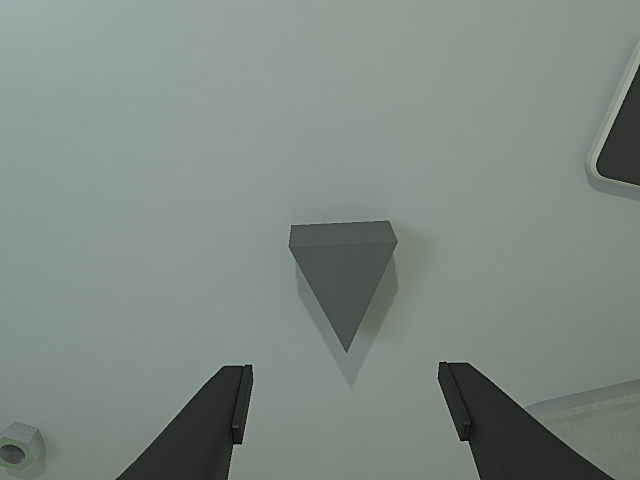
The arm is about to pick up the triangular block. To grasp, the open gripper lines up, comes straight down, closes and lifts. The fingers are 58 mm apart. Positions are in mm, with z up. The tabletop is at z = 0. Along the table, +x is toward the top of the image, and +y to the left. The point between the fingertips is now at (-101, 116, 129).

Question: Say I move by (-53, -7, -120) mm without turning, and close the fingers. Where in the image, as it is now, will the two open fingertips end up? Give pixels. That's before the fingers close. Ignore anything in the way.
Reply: (294, 318) and (393, 317)

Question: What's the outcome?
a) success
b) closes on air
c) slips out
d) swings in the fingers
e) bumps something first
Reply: a
